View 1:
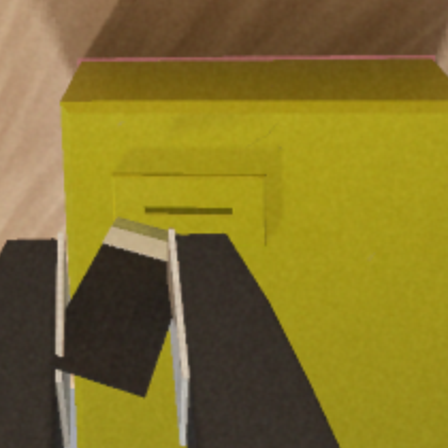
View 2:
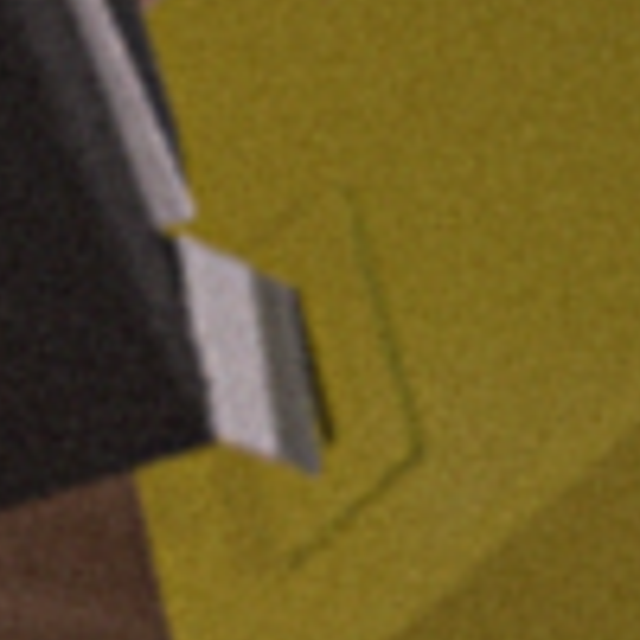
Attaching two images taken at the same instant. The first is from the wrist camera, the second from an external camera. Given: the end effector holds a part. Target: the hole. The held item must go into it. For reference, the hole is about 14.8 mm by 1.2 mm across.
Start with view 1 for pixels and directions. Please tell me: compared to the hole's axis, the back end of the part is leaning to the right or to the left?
Left

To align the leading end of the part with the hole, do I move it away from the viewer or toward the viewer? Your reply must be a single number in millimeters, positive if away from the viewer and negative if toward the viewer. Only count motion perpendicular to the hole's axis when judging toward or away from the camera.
-2.4

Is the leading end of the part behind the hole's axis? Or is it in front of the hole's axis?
Behind

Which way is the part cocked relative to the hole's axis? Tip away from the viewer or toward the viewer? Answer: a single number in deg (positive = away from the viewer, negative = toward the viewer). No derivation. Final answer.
-0.9

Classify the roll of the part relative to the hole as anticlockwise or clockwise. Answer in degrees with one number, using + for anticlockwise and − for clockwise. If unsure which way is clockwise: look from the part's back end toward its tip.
-11.7

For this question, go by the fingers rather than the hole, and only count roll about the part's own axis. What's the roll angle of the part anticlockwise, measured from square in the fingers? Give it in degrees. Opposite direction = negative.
-11.7

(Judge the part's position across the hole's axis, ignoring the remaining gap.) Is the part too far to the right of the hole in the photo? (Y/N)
N
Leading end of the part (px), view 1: [157, 229]
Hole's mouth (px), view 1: [188, 211]
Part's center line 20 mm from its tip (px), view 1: [131, 286]
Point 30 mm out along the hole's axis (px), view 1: [184, 300]
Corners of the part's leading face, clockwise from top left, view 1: [117, 216], [198, 238], [198, 242], [116, 219]
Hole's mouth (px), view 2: [307, 364]
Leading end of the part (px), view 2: [303, 382]
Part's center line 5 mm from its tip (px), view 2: [248, 358]
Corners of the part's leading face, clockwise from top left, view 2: [285, 292], [292, 288], [321, 474], [315, 478]
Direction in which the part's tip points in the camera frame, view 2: [0.72, 0.31, 0.62]
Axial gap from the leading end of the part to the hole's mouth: 3.3 mm
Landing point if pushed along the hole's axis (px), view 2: [340, 403]
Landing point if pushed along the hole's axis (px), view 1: [158, 221]
